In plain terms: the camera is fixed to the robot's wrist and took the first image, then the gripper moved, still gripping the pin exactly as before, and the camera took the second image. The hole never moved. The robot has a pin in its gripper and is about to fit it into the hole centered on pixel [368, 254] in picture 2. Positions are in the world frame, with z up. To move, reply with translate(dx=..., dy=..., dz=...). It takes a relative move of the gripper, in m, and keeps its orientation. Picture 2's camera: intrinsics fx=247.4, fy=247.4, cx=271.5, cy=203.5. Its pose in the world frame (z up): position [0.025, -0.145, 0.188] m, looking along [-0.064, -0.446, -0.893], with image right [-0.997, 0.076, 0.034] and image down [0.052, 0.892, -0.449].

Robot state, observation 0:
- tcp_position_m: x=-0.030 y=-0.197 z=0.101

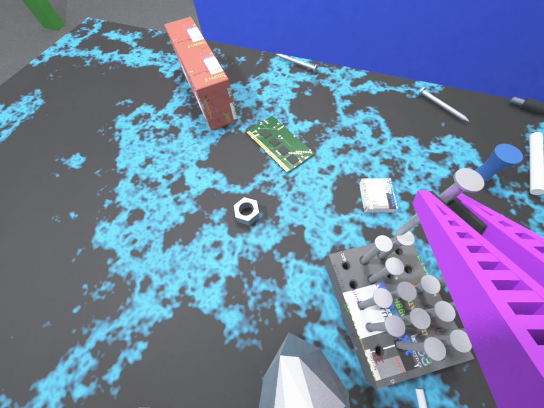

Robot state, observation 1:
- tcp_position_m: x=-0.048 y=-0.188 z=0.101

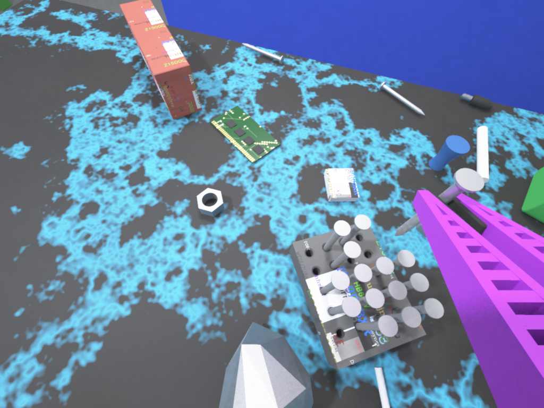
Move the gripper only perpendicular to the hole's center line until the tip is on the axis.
translate(dx=0.000, dy=0.000, dz=0.000)
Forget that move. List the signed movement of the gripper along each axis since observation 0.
x=-0.018 y=0.009 z=0.000
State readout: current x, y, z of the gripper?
x=-0.048 y=-0.188 z=0.101
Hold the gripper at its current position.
translate(dx=0.000, dy=0.000, dz=0.000)
